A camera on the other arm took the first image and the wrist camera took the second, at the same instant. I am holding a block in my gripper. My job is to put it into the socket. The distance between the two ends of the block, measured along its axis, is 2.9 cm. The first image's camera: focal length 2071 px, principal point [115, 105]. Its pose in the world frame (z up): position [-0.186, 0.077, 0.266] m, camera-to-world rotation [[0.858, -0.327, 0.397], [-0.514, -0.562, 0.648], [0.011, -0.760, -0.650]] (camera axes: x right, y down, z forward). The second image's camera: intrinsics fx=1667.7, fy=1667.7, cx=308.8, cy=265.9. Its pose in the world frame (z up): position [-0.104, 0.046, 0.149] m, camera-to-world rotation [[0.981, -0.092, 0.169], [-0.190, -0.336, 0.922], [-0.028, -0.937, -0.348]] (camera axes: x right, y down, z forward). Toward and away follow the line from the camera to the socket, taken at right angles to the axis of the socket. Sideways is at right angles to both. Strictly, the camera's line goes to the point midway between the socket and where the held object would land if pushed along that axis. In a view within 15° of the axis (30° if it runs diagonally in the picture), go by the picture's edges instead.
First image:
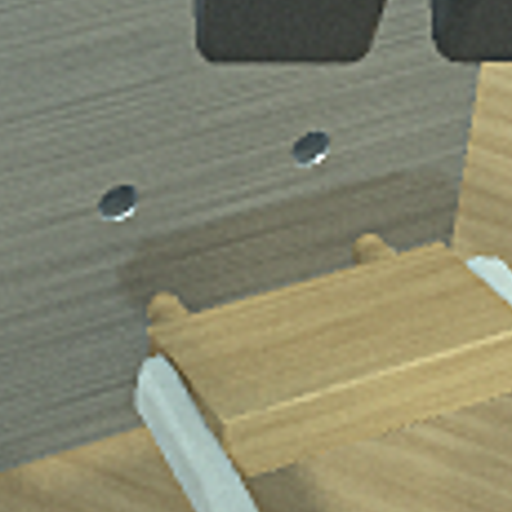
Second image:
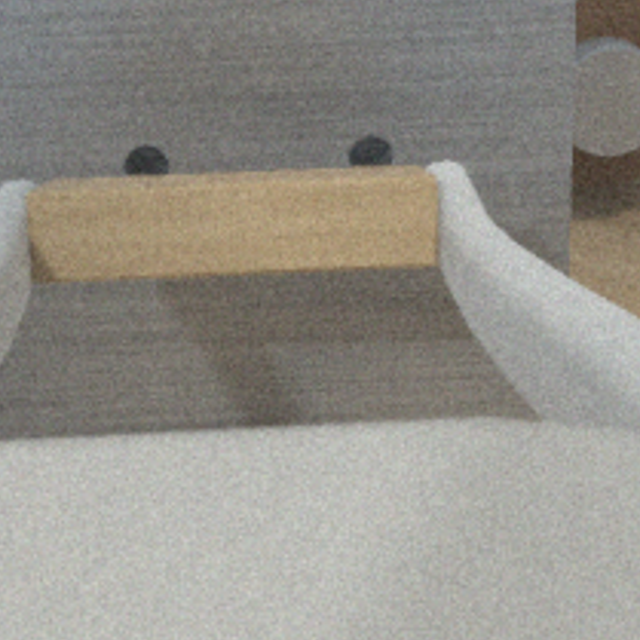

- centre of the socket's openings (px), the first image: [216, 175]
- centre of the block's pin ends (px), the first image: [263, 275]
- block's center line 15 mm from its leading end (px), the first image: [322, 338]
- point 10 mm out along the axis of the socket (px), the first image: [251, 226]
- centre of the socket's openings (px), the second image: [259, 162]
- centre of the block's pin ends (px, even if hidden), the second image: [236, 206]
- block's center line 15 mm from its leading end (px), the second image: [235, 217]
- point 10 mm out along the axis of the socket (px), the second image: [261, 188]
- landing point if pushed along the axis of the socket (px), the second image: [234, 155]
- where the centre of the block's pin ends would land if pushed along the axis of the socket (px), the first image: [195, 175]
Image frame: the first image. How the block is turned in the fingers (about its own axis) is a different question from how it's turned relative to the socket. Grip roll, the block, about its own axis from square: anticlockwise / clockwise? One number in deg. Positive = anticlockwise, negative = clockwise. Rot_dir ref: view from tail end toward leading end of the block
0
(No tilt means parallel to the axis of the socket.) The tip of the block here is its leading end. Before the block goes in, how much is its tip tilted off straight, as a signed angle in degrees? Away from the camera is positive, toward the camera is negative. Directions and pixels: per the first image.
+13°
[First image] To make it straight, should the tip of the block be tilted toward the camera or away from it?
The tip should be tilted 13° toward the camera.
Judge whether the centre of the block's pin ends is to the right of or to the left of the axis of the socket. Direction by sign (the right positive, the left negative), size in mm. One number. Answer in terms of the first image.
-2.1
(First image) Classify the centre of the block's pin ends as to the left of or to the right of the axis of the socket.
left
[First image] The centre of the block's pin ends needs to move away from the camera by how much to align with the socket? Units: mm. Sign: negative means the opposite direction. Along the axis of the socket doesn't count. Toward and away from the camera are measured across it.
2.2
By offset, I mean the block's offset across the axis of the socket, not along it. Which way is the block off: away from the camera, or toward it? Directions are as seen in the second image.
toward
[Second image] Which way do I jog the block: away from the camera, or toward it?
away
